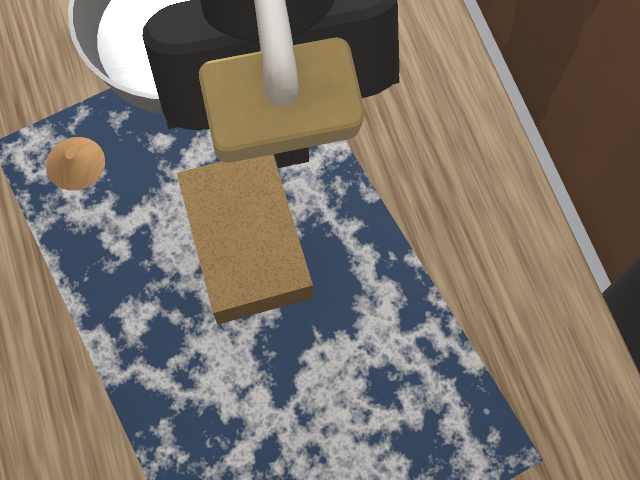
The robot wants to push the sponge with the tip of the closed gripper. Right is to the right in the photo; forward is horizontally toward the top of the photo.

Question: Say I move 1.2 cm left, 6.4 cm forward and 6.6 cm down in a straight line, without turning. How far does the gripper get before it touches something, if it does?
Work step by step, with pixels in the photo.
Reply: Path of the gripper's tip: (291, 159) to (278, 116)
Height above the table: 9.6 cm to 3.1 cm
Nothing is in the way.
Answer: All the way
